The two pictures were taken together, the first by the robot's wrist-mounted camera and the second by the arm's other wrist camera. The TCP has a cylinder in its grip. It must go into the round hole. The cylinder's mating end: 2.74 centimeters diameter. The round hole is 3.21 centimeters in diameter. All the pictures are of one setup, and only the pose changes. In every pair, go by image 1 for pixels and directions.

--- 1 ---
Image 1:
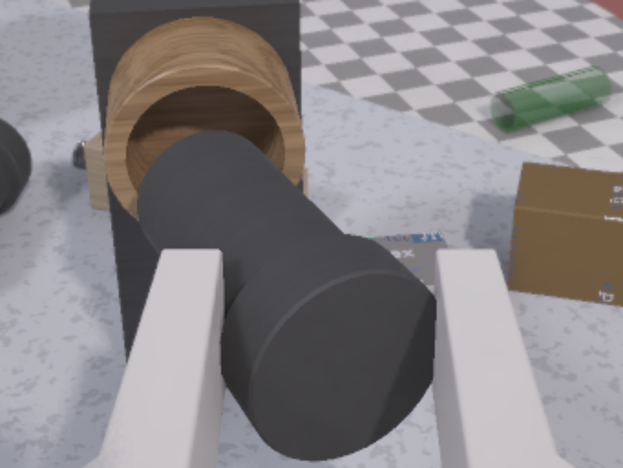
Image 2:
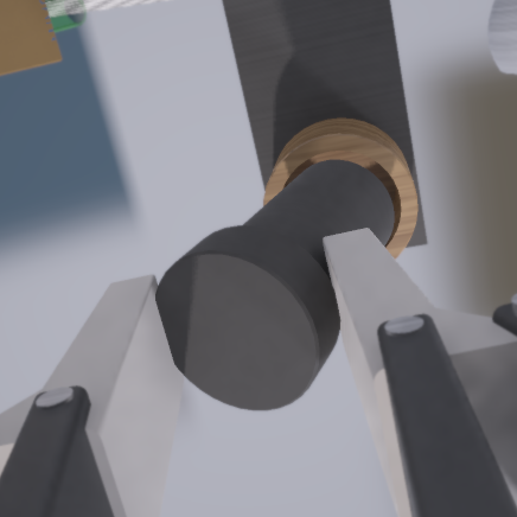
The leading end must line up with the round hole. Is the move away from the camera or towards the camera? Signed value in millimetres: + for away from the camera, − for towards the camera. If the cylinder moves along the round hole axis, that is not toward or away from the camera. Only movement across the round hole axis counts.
-2.6
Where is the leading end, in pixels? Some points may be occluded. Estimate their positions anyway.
(201, 191)
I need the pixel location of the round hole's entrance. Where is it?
(206, 157)
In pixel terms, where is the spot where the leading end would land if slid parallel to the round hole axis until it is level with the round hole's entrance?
(199, 169)

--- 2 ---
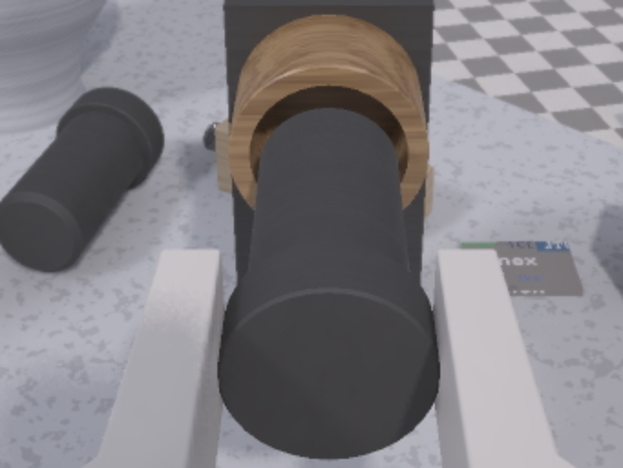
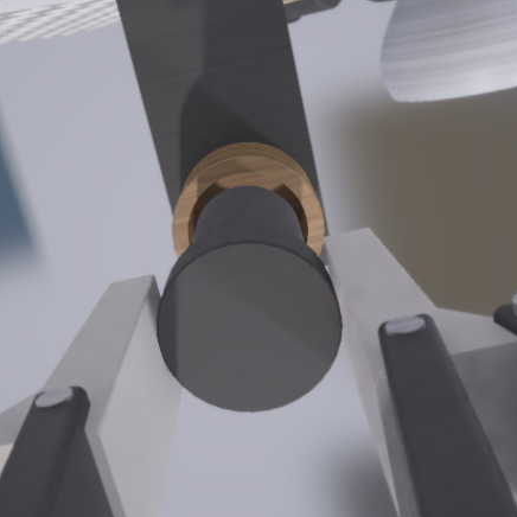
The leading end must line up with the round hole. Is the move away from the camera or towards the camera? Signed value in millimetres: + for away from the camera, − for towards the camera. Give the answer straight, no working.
0.0
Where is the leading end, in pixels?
(328, 164)
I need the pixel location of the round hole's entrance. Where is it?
(328, 156)
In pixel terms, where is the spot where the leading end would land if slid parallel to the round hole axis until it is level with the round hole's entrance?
(328, 156)
